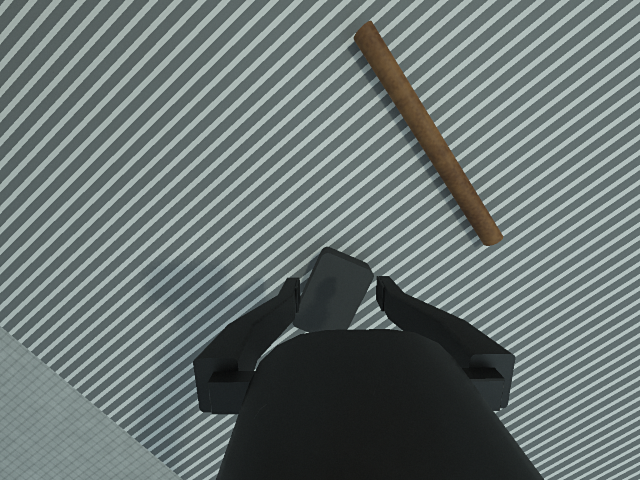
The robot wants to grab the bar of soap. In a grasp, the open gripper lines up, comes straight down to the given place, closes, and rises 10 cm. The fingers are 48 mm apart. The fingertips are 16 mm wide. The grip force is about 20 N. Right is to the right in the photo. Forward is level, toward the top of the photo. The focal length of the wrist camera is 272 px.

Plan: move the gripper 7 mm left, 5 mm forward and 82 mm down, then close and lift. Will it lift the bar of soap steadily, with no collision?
No

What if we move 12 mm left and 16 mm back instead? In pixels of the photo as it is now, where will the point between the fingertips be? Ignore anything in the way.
[318, 310]

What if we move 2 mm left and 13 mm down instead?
[333, 280]

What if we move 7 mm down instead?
[337, 283]

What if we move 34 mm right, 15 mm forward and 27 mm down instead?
[383, 254]
